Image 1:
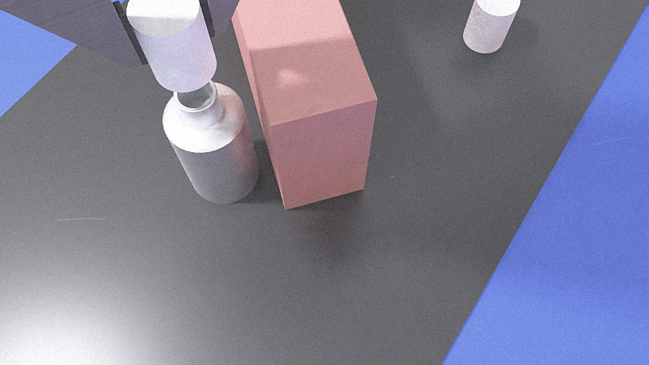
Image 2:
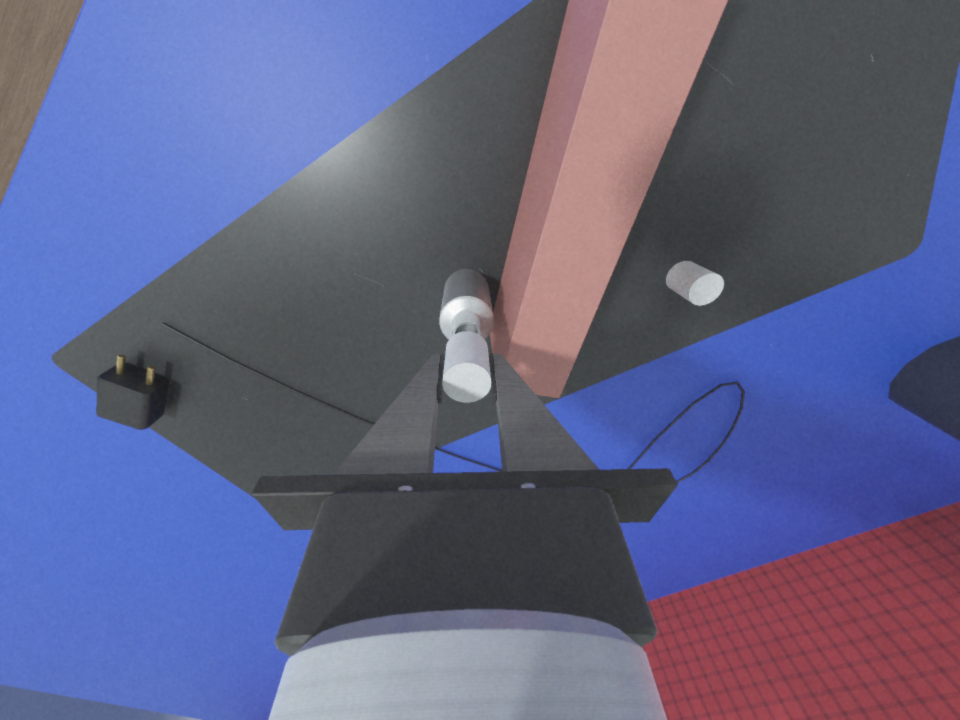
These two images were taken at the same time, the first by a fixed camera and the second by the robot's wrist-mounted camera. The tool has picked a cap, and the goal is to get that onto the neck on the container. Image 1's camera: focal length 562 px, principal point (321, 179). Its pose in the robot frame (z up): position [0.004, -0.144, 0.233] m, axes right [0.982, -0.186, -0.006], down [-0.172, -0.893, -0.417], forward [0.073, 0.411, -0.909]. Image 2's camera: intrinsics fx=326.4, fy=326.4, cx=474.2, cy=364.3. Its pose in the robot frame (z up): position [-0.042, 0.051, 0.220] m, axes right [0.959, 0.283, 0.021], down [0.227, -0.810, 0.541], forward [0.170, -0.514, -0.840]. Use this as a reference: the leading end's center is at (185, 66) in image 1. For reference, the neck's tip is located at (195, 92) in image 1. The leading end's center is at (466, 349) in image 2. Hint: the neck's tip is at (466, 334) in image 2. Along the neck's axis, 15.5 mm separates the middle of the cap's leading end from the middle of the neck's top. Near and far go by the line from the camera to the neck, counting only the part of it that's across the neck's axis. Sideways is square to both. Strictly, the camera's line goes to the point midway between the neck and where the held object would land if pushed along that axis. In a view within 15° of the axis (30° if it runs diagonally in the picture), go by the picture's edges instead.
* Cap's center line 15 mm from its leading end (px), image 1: (174, 37)
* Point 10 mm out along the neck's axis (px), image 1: (188, 76)
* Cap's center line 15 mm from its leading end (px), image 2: (466, 366)
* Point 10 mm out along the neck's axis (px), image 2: (466, 344)
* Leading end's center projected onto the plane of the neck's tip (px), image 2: (466, 334)
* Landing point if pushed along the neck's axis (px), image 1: (195, 92)
